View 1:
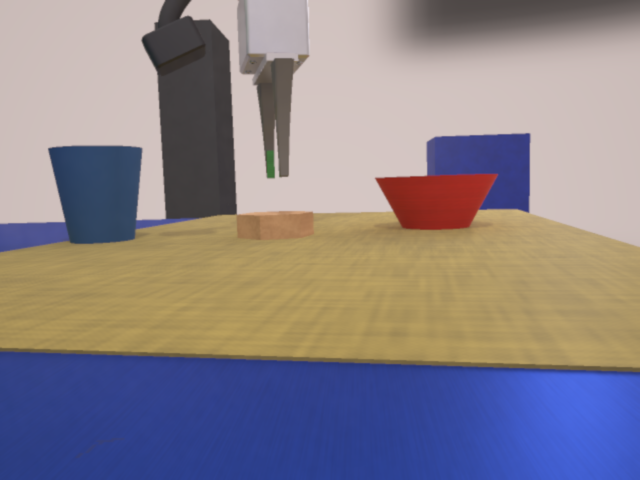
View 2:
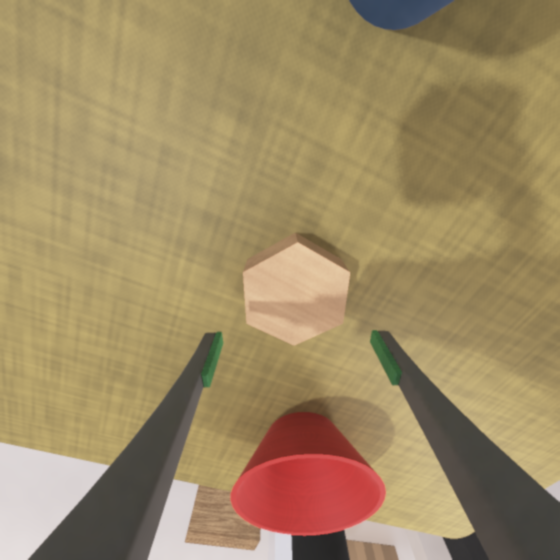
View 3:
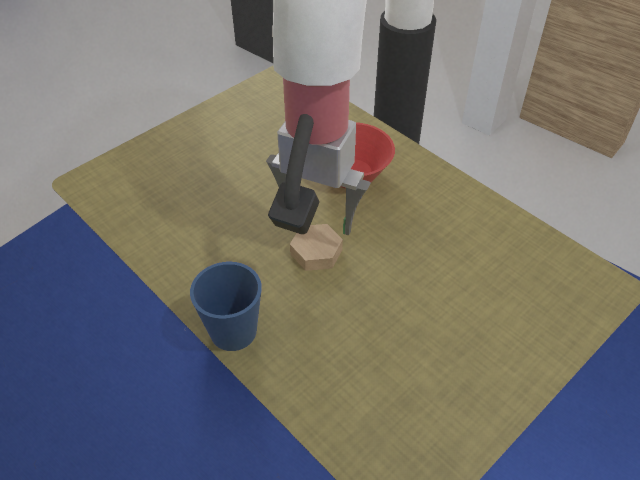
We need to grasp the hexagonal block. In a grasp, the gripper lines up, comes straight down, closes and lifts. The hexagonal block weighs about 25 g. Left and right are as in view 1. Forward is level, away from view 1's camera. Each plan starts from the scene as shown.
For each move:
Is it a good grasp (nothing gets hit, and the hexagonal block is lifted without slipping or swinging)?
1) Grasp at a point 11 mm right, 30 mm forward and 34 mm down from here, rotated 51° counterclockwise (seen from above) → No.
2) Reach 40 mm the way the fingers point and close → Yes.
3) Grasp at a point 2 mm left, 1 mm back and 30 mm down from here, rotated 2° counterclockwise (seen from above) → Yes.
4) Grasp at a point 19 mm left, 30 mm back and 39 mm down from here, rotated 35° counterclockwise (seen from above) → No.
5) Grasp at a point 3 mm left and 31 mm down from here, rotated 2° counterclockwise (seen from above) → Yes.
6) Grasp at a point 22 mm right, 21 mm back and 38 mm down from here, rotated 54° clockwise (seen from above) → No.
